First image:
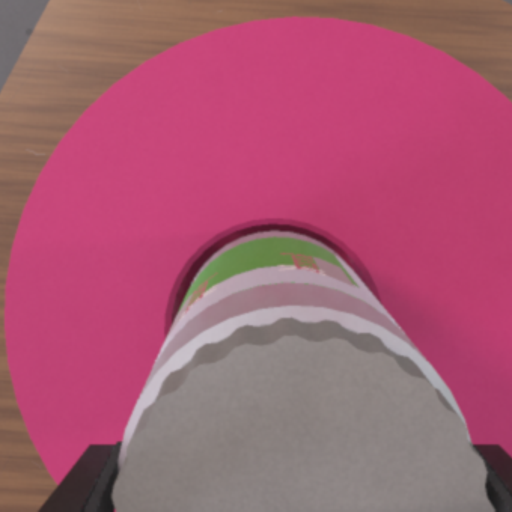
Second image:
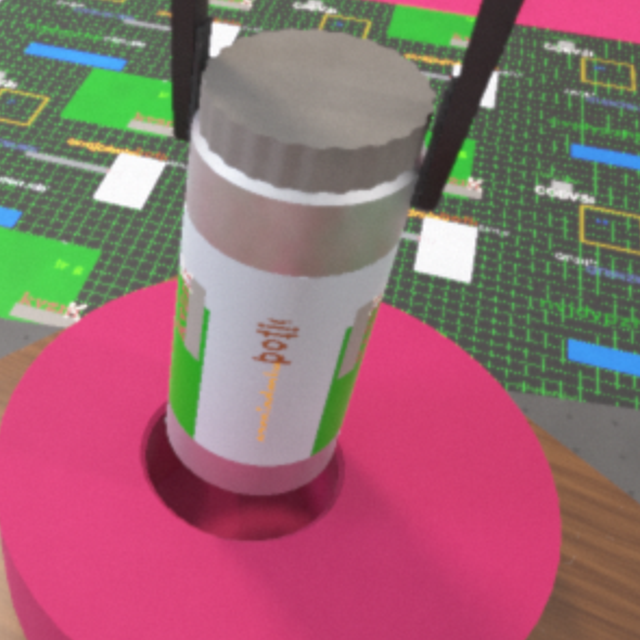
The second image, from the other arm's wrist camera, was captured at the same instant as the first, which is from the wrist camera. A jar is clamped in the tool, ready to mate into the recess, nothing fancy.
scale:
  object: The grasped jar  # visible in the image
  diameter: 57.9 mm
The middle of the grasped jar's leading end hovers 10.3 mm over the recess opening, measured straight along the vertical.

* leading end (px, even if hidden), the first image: (275, 323)
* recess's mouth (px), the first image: (274, 328)
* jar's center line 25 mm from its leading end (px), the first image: (278, 343)
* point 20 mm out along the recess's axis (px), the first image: (276, 343)
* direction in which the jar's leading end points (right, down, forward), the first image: [0.00, 0.00, 1.00]
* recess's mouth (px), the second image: (241, 455)
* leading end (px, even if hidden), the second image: (249, 429)
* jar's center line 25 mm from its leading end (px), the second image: (259, 380)
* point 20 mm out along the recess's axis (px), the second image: (248, 418)
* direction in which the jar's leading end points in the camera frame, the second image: [-0.01, 0.68, 0.74]
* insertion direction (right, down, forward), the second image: [-0.01, 0.68, 0.74]
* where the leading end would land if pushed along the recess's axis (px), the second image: (246, 447)
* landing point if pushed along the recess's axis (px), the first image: (274, 316)
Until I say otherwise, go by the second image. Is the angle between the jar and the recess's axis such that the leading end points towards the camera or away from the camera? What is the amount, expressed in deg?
0 deg
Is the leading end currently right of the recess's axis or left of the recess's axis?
right
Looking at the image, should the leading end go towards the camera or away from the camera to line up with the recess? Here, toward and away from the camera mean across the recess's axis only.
towards
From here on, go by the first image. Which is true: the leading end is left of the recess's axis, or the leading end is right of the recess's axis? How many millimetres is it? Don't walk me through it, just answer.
0.1 mm right
